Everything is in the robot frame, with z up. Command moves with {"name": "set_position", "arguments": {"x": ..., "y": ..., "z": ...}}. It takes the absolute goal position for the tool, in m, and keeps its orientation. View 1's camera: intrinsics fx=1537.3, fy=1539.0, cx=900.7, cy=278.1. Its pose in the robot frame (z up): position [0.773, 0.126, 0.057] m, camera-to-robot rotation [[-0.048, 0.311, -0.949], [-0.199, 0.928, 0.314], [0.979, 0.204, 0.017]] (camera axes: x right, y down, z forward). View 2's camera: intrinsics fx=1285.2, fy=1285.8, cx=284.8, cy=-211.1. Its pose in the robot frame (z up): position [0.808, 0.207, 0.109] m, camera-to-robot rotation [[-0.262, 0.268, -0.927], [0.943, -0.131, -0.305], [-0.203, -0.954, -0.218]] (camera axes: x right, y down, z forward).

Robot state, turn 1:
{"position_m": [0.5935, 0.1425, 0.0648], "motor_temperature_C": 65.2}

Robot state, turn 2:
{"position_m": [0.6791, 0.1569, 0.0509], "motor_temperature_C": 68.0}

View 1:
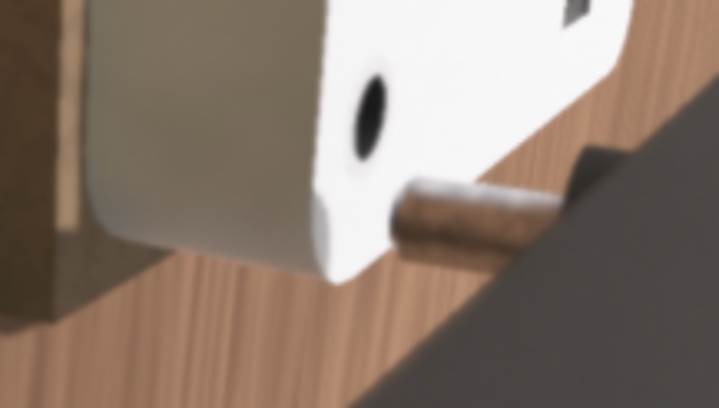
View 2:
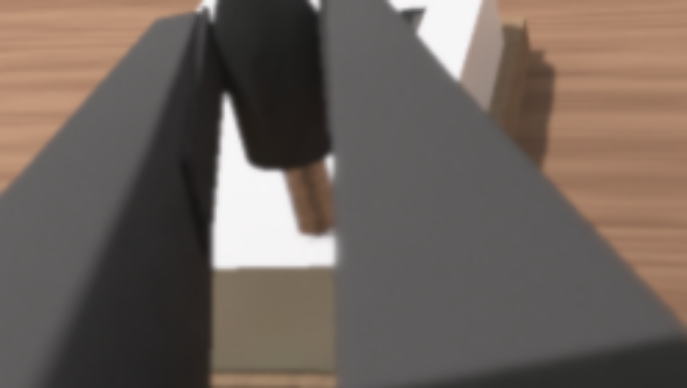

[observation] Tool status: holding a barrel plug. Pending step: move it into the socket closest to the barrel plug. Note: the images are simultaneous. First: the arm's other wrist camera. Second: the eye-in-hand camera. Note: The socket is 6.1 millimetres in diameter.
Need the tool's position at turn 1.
[0.5935, 0.1425, 0.0648]
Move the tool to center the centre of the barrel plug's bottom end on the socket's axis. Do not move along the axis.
{"name": "set_position", "arguments": {"x": 0.6688, "y": 0.1541, "z": 0.0509}}
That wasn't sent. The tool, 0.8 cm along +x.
{"name": "set_position", "arguments": {"x": 0.6871, "y": 0.1569, "z": 0.0509}}
